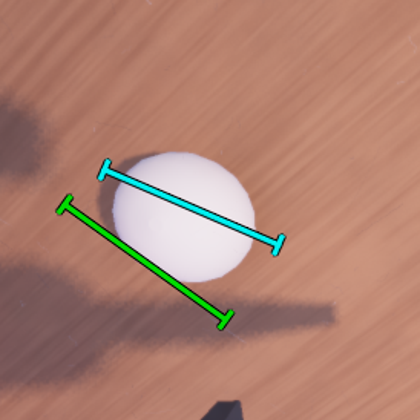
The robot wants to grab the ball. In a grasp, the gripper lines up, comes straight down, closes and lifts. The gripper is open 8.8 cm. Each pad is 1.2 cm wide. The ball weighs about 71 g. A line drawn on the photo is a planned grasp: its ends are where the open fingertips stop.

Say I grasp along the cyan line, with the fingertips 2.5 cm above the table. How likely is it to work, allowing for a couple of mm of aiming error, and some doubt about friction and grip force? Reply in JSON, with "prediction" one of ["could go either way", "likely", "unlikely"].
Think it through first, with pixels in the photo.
Open fingertips: [104, 169] and [278, 244]
Way in: clear.
The fingers overlap it by 3.5 cm from their tips.
Width at the pads: 6.0 cm
Once gripped, the pads press on it head-on.
Weight: about 71 g
Center of mass: [189, 219], 0.5 cm horizontally from the middle of where it's gripped
The pads can hold that.
Answer: {"prediction": "likely"}
